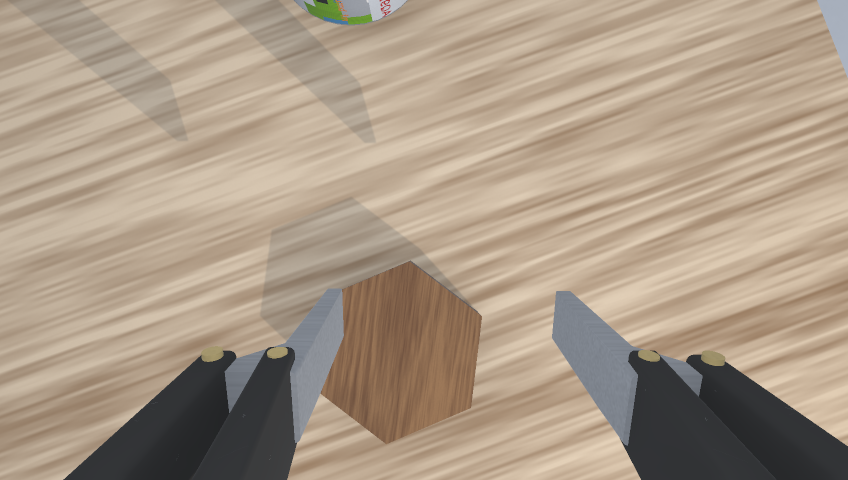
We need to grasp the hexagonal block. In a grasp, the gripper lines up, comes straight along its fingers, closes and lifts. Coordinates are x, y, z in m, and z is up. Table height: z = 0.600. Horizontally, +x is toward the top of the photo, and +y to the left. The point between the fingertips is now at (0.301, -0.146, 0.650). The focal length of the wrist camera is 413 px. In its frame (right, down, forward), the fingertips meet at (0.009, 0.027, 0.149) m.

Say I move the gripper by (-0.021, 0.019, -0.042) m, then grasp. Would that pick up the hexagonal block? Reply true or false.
true

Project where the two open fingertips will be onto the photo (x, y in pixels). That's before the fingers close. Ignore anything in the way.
(318, 345) and (483, 346)

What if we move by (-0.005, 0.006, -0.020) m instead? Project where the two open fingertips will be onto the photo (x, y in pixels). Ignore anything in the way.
(338, 319) and (524, 321)

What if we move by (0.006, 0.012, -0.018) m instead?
(321, 292) and (509, 294)

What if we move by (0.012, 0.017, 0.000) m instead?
(295, 280) and (505, 282)

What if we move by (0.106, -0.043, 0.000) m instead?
(462, 24) and (668, 27)

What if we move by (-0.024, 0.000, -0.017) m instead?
(350, 367) and (540, 369)
